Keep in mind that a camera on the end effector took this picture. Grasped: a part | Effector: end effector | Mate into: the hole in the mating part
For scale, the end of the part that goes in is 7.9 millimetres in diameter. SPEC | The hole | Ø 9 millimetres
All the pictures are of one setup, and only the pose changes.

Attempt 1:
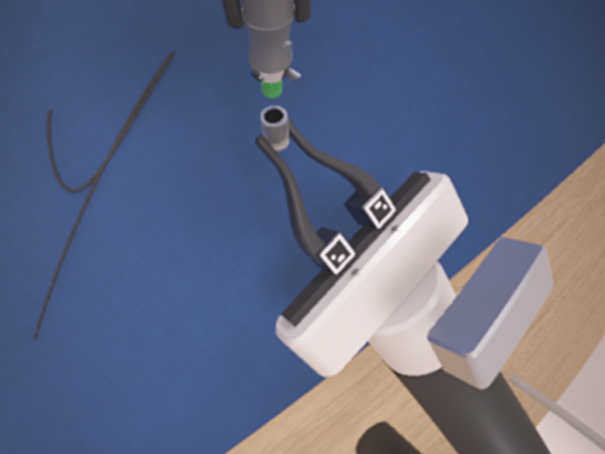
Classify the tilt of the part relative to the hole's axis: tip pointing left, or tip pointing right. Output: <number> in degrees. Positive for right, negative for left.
-2

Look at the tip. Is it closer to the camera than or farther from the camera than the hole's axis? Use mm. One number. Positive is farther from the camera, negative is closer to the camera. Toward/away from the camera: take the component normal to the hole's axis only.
1.1

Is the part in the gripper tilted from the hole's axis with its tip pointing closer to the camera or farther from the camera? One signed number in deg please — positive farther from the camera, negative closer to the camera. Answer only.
11

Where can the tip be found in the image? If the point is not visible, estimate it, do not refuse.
(272, 89)

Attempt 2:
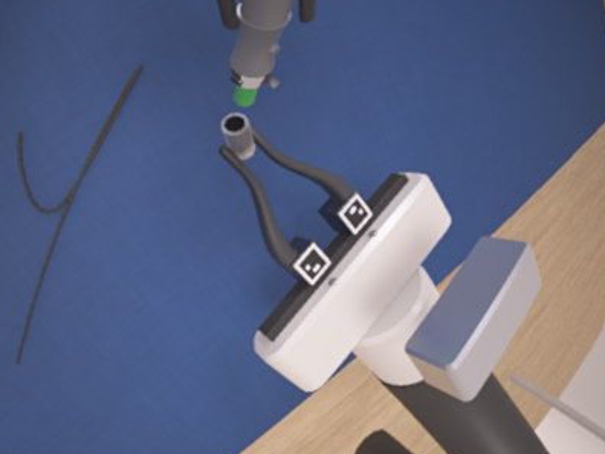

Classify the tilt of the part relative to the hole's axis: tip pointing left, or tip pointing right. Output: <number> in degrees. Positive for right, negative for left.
-11

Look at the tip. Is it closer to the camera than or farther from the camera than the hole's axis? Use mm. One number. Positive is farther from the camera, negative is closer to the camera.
2.3

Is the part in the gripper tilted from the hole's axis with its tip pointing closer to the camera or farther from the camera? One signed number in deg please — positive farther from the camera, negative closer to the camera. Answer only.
11

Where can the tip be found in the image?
(244, 98)

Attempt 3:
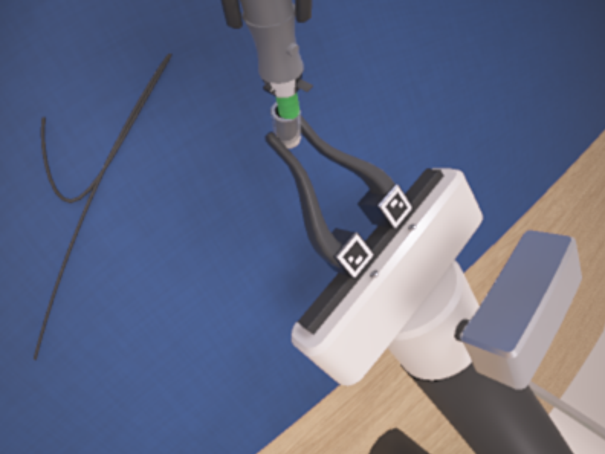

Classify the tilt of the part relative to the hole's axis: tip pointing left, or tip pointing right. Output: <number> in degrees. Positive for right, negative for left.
4

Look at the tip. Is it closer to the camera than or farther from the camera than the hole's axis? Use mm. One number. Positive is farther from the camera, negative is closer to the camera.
-6.3

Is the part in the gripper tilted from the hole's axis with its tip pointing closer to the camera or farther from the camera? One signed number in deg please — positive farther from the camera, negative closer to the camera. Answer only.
0

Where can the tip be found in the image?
(289, 111)

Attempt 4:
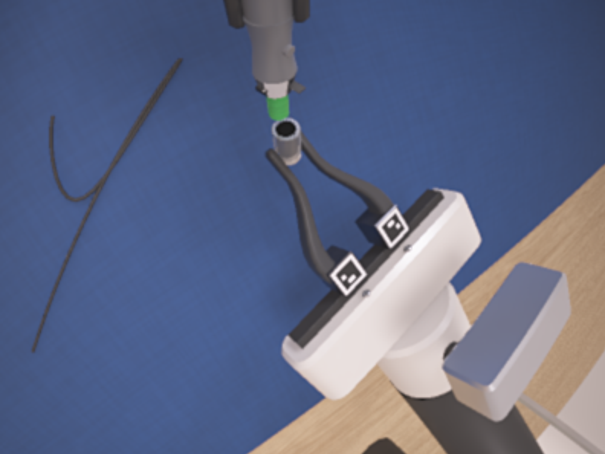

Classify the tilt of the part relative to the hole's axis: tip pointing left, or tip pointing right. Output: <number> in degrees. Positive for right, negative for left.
0

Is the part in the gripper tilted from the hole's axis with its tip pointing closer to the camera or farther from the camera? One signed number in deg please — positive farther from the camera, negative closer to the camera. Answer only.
0

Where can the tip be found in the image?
(278, 113)

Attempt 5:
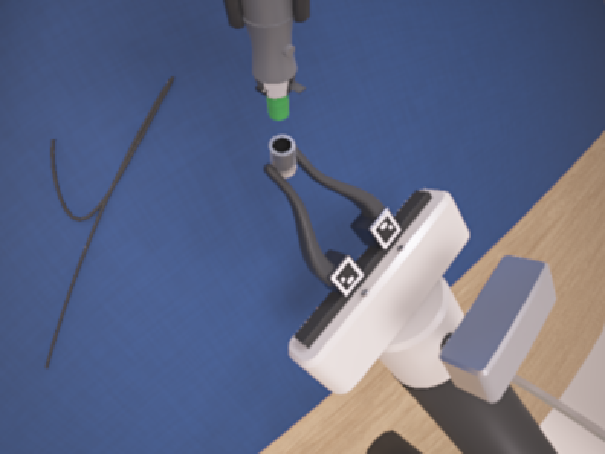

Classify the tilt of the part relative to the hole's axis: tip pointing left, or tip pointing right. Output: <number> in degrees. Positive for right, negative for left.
0

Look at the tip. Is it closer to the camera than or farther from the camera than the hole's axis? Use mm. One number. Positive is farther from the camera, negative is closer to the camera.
0.0

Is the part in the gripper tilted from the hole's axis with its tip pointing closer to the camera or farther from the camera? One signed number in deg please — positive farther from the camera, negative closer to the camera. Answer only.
0

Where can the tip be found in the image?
(278, 113)

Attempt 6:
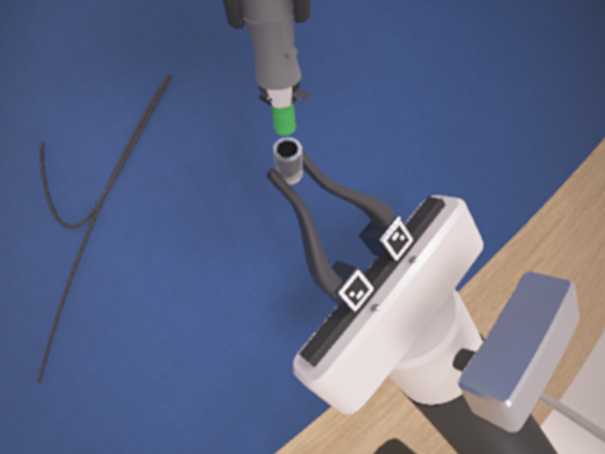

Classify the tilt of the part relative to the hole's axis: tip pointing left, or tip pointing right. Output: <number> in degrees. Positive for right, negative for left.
2

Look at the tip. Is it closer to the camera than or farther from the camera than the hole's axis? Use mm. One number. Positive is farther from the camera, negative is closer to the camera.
2.3

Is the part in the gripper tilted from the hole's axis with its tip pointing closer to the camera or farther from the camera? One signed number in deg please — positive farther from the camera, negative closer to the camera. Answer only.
-9

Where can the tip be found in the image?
(285, 128)
